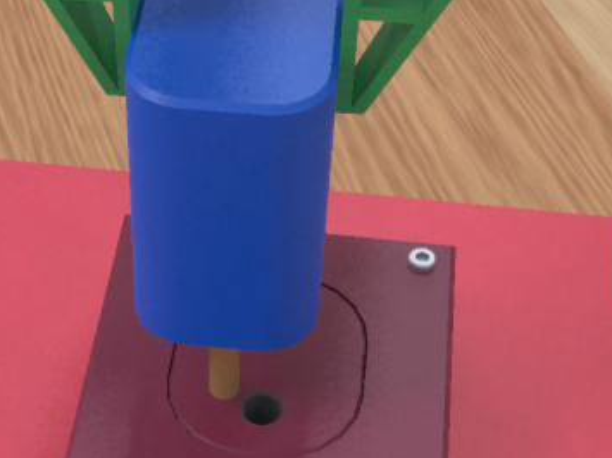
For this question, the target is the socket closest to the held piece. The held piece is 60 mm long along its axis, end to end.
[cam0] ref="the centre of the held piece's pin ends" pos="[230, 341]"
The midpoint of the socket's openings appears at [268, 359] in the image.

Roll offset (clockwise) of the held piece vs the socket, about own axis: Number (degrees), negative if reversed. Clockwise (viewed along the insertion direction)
-1
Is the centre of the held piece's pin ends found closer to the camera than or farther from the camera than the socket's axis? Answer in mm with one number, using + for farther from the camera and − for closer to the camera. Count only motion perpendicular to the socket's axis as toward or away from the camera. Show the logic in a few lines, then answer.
Tip at [230, 341], socket at [268, 359]
Gap along the axis ≈ 2.1 mm
Pushed straight in, it lands at [230, 350]
Its miss has a component of 7.7 px farther from the camera
Scale that way ≈ 4.98 px/mm
Offset = 7.7 / 4.98 = 1.5 mm
Final answer: +1.5
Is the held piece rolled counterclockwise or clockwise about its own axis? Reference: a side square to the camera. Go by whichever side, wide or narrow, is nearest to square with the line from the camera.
clockwise
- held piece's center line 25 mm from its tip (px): [233, 224]
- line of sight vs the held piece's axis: 41 degrees
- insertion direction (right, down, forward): [-0.01, 0.69, 0.72]
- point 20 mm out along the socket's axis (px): [273, 268]
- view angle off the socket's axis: 41 degrees
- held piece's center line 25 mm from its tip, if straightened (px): [233, 224]
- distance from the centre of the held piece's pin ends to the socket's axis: 6.1 mm
